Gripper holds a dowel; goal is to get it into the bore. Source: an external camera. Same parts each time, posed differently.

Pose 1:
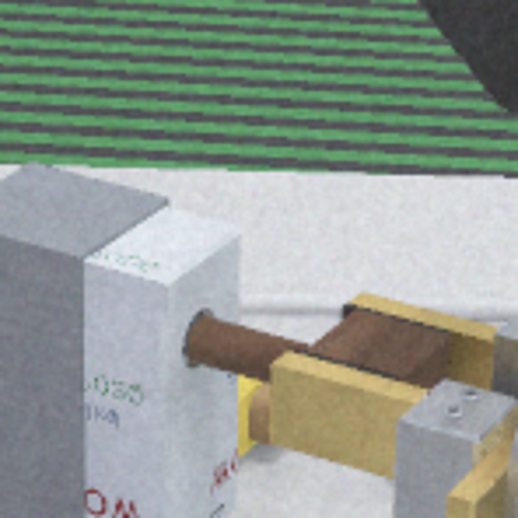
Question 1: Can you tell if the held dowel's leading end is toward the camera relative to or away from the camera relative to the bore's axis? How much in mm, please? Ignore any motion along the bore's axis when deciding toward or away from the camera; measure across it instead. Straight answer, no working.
away, 0.1 mm

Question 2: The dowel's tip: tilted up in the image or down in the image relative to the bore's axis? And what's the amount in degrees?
0°
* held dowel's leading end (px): [200, 339]
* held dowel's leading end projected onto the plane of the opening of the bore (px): [199, 339]
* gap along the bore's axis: 0.2 mm

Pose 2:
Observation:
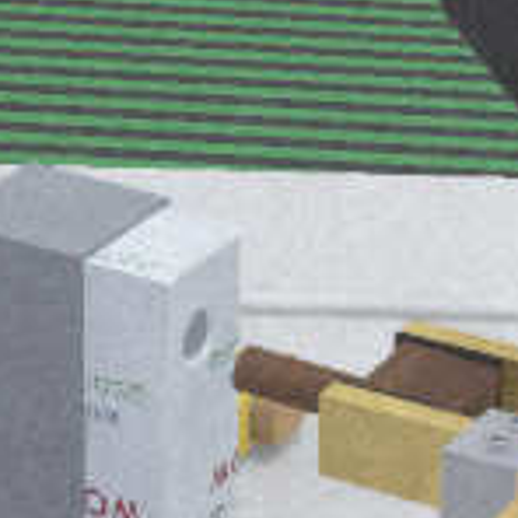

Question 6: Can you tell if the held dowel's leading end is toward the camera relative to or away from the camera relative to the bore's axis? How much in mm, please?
away, 2.0 mm

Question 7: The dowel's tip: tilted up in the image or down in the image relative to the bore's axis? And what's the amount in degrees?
up, 1°
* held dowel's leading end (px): [243, 367]
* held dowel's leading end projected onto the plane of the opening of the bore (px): [198, 354]
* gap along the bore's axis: 11.0 mm

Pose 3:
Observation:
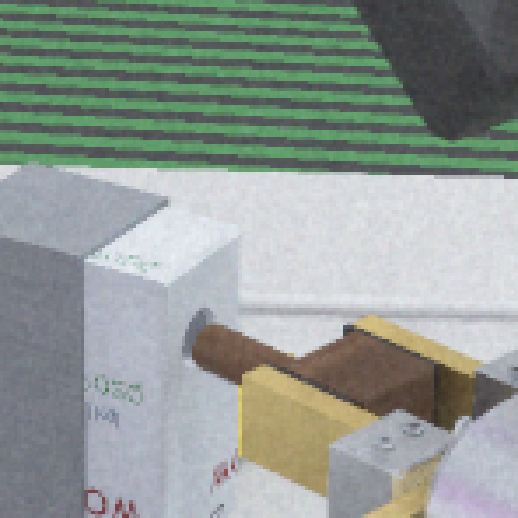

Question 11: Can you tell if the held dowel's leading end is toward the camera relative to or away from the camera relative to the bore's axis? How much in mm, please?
toward, 2.3 mm

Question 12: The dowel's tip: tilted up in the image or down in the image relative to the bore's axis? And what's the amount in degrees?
up, 7°
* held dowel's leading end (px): [210, 346]
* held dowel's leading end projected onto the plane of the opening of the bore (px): [193, 341]
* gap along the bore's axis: 4.2 mm

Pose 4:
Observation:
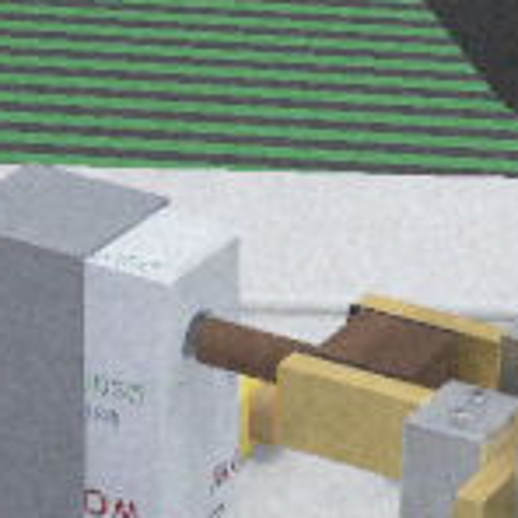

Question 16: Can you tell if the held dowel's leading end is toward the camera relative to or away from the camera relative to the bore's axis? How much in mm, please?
0.0 mm

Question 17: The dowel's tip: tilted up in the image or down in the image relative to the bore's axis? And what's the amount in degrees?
0°
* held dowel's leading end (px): [206, 340]
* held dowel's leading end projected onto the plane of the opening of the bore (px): [199, 338]
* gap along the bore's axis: 1.7 mm

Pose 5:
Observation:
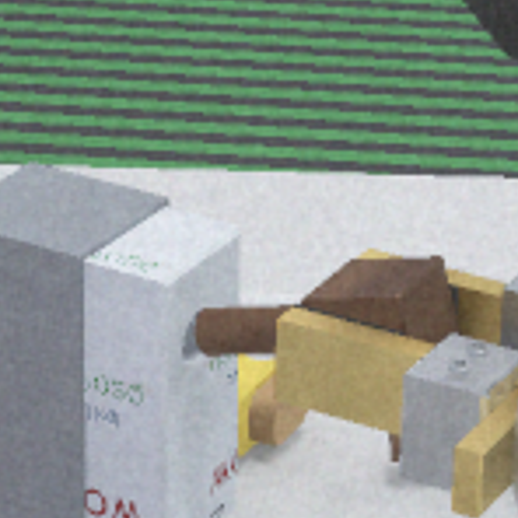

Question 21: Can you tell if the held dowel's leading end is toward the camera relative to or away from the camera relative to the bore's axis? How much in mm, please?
toward, 3.3 mm

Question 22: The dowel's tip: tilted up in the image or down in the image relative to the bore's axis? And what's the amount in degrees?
down, 14°
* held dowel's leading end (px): [208, 332]
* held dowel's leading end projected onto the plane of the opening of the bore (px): [194, 328]
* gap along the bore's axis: 3.3 mm

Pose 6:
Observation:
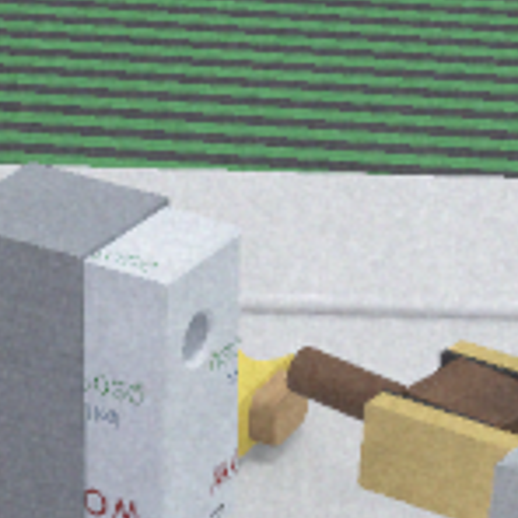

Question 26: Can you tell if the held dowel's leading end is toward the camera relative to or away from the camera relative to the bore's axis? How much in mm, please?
toward, 1.8 mm

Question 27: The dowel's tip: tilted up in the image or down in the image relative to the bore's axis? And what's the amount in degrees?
up, 6°
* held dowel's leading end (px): [300, 368]
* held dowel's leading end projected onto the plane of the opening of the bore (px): [194, 339]
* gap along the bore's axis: 25.7 mm

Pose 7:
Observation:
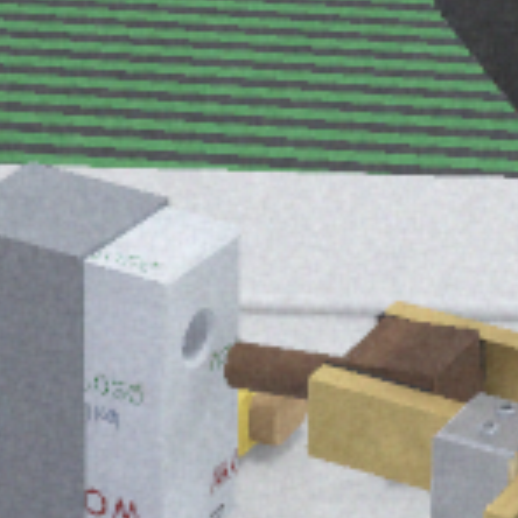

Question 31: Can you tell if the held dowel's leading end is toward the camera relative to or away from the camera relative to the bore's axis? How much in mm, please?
away, 10.5 mm

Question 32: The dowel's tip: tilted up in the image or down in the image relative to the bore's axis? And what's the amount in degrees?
down, 6°
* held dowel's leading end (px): [236, 364]
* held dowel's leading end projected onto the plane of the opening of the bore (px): [216, 359]
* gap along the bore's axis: 4.9 mm

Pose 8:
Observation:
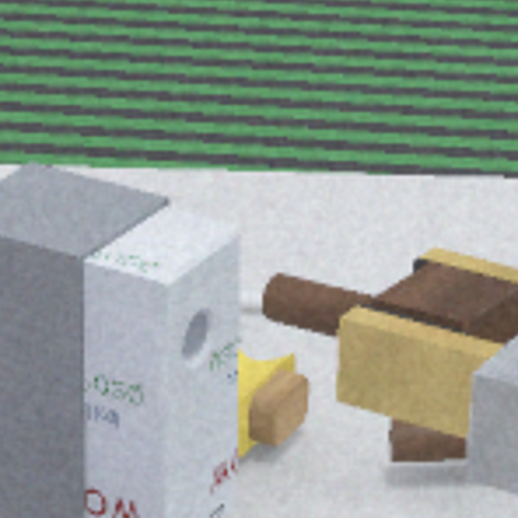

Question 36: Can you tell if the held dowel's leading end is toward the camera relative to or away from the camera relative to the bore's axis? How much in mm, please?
toward, 7.9 mm

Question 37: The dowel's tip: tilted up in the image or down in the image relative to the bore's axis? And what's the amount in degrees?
down, 1°
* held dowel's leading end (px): [276, 297]
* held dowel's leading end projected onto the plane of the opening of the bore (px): [198, 276]
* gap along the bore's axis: 18.8 mm
